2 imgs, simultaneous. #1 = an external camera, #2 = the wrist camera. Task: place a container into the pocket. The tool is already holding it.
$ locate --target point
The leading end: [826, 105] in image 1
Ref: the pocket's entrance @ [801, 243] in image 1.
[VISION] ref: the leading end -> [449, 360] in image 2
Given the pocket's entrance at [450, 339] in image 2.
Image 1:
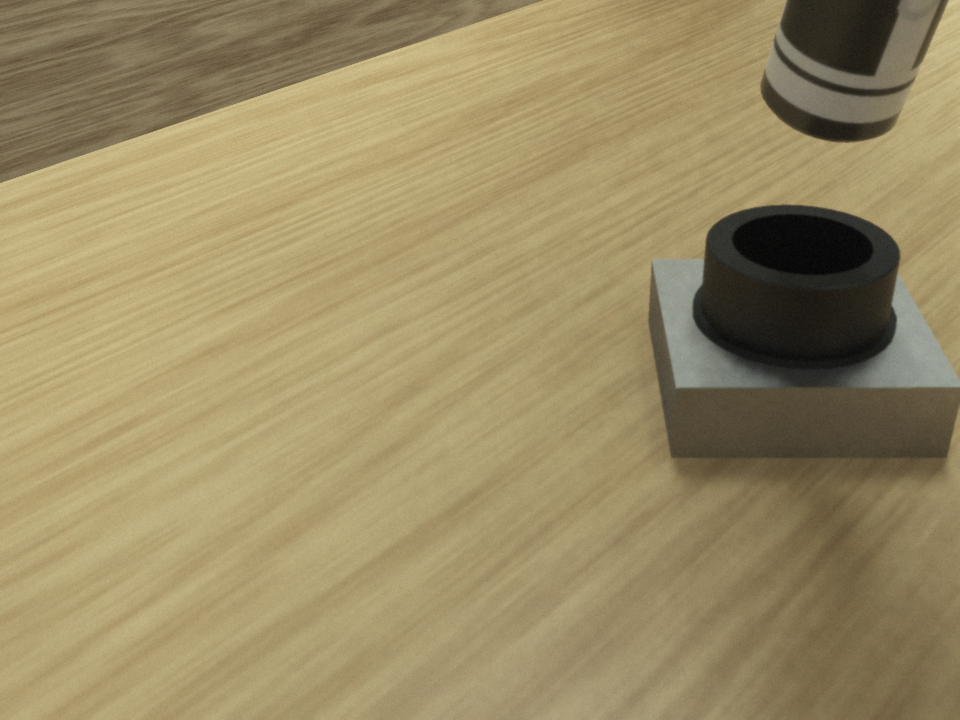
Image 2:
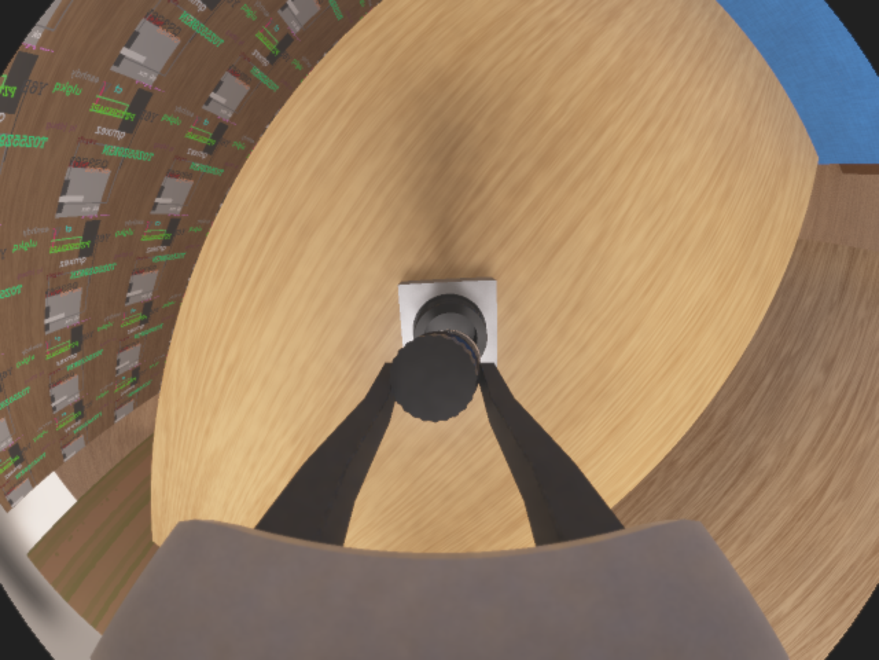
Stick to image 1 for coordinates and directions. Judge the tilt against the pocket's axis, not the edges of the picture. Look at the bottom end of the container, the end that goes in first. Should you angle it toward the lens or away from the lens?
toward
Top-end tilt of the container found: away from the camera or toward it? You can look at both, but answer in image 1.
The top end is tilted 13° toward the camera.
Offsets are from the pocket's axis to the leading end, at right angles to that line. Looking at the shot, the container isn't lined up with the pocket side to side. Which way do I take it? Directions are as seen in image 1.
Left
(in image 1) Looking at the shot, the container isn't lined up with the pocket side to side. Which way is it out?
Right
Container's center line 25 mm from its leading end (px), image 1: [862, 8]
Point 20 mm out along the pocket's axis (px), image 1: [811, 167]
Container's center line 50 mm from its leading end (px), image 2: [435, 376]
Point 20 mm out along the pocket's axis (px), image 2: [451, 350]
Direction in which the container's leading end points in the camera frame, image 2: [0.14, -0.02, 0.99]
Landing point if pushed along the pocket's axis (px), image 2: [448, 339]
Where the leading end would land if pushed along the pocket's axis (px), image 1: [807, 242]
